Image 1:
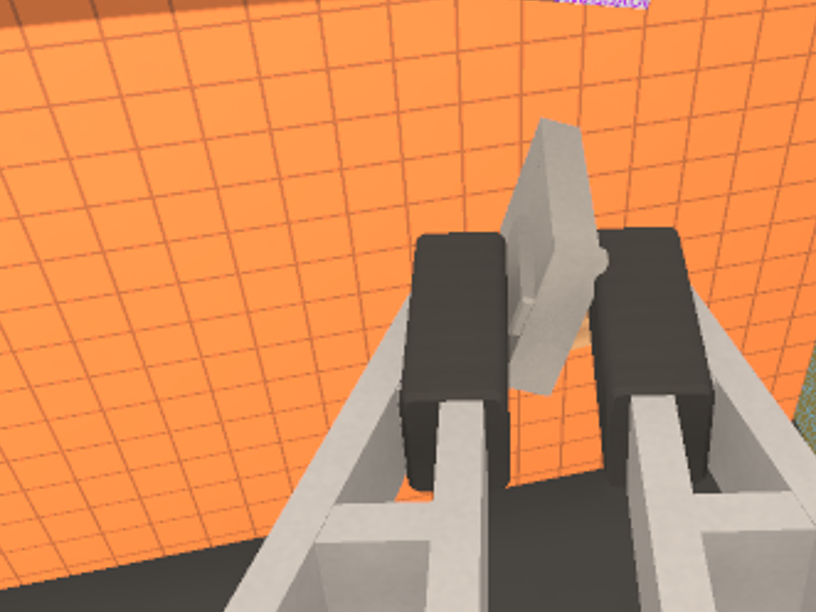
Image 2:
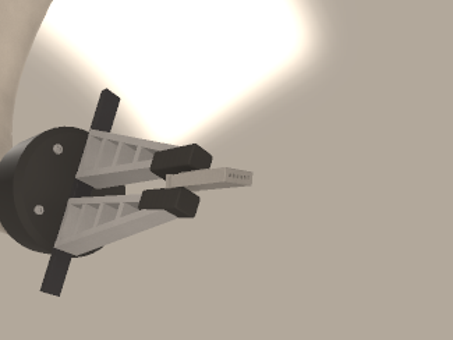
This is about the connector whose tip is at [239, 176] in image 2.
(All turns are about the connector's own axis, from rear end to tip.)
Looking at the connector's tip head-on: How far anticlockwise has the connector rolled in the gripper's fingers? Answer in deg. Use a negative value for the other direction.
19
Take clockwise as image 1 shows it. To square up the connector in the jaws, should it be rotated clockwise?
no
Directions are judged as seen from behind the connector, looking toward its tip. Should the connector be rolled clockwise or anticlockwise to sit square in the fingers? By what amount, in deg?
anticlockwise, 19°
